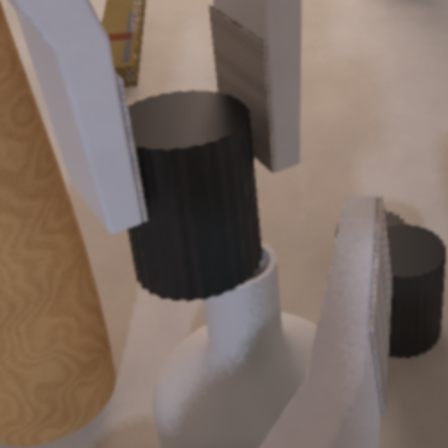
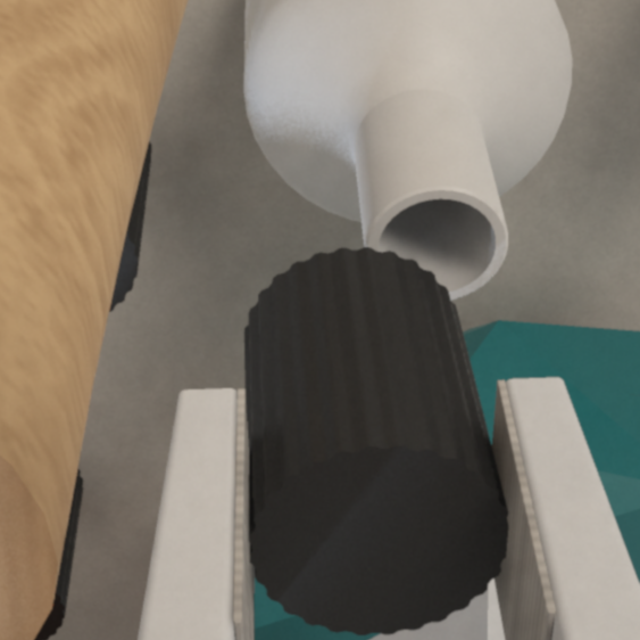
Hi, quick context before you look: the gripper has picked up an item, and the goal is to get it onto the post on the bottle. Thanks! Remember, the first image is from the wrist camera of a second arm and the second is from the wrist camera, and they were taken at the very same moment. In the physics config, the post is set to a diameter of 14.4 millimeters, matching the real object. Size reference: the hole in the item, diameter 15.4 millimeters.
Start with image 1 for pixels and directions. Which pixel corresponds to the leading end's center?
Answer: (200, 261)

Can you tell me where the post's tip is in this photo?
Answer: (238, 262)

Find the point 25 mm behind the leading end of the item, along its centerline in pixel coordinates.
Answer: (183, 132)

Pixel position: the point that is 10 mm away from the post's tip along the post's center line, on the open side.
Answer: (233, 219)

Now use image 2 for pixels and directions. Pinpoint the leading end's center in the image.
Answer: (351, 338)

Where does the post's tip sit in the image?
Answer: (436, 247)

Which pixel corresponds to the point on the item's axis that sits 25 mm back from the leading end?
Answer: (376, 521)

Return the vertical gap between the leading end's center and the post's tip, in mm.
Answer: 7.9 mm

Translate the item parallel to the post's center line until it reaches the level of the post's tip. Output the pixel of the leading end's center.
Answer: (347, 288)

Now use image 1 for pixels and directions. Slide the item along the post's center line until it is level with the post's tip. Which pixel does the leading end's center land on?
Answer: (205, 296)

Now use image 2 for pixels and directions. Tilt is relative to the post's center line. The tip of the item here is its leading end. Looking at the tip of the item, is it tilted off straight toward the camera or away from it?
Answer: Away

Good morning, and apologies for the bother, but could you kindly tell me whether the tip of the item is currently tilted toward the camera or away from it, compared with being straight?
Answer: Away

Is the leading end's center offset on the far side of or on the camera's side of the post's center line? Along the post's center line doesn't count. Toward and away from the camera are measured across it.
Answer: far side

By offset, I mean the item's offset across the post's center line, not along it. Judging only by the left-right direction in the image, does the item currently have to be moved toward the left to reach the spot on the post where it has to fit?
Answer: No

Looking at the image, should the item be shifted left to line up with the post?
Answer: No

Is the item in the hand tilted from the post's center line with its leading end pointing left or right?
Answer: left

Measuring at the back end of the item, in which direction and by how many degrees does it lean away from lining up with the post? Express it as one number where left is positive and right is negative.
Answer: -2°
